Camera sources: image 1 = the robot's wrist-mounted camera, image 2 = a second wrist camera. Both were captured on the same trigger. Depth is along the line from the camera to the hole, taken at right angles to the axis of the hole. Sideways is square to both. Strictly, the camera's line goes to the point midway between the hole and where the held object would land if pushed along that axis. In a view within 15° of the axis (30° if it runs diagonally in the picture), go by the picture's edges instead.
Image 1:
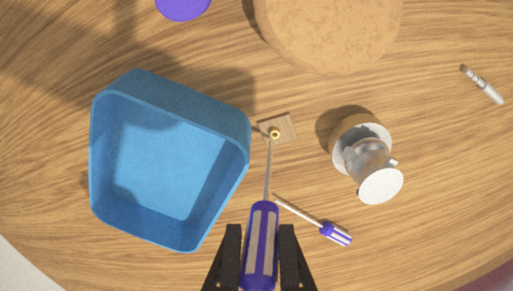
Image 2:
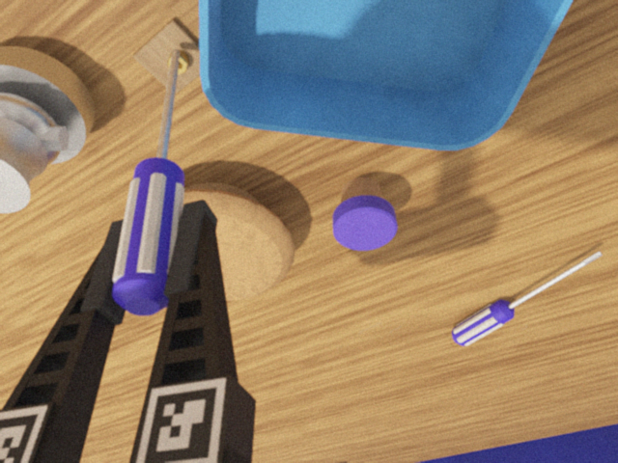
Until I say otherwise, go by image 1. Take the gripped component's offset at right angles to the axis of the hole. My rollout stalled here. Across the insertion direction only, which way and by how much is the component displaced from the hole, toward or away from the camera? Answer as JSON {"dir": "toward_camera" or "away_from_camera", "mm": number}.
{"dir": "away_from_camera", "mm": 4.8}
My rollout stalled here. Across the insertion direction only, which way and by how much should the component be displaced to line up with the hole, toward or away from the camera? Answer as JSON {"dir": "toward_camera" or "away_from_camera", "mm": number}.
{"dir": "toward_camera", "mm": 4.8}
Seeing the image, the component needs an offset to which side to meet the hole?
The right
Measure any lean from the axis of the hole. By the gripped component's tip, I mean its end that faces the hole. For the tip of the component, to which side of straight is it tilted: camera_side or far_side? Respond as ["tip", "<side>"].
["tip", "far_side"]
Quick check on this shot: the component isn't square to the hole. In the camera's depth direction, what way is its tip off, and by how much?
Away from the camera, 4°
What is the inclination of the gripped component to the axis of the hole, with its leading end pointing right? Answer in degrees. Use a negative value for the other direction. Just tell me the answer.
4
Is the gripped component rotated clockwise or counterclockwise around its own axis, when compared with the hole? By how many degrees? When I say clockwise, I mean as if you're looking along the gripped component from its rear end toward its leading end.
Hard to tell from this view: probably between 21° clockwise and 10° counterclockwise. I'd look again from closer, or from another side.
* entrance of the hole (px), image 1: [274, 134]
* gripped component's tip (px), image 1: [271, 141]
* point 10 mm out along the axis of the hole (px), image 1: [275, 143]
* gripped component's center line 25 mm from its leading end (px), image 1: [269, 161]
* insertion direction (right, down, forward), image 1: [0.02, -0.57, 0.82]
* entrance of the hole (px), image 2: [177, 65]
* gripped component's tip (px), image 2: [176, 52]
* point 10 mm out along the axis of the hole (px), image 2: [172, 79]
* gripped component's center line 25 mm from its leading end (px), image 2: [170, 91]
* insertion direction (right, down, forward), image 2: [0.00, -0.75, 0.66]
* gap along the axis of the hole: 0.3 mm
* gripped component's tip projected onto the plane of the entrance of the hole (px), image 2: [176, 51]
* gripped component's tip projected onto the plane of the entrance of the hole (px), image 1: [271, 141]
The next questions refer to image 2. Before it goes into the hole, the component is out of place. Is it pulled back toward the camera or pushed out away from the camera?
Pulled back
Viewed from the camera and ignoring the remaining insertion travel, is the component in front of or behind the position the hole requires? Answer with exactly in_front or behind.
in_front
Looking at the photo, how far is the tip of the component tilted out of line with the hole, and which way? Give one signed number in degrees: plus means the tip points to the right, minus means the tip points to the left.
-6°
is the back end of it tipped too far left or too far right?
right
